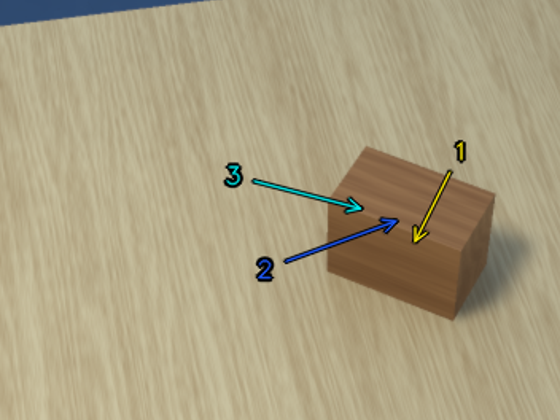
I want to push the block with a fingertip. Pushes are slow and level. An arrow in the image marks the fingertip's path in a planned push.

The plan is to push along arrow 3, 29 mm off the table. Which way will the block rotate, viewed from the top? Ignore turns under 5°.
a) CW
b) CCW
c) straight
c
